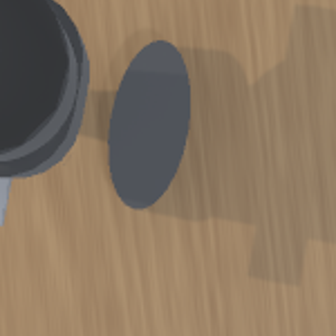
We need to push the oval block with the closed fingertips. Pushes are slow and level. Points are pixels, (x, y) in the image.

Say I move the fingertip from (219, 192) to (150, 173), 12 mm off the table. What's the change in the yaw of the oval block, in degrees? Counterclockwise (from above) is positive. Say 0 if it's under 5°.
-24
